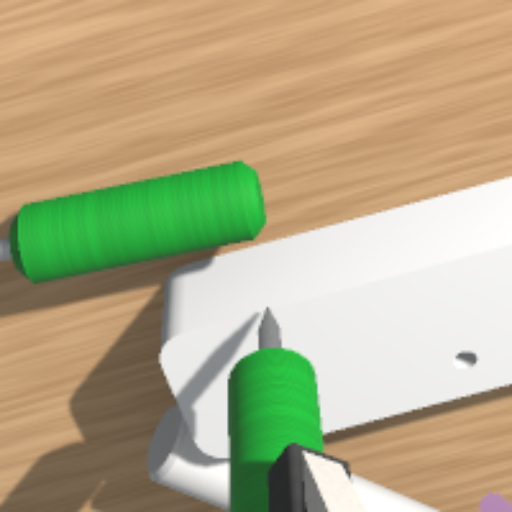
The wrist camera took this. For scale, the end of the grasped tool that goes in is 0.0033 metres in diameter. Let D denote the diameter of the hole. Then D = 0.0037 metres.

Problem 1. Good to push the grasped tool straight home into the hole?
Not yet. Shift the grasped tool 29 mm to the right and 18 mm further from the camera. Then slide it straight in.
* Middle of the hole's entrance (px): [465, 360]
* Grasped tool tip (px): [267, 308]
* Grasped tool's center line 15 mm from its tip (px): [272, 383]
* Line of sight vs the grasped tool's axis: 41°
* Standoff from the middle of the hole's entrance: 1 mm
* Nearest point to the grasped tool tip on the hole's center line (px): [467, 366]
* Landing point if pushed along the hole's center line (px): [267, 302]
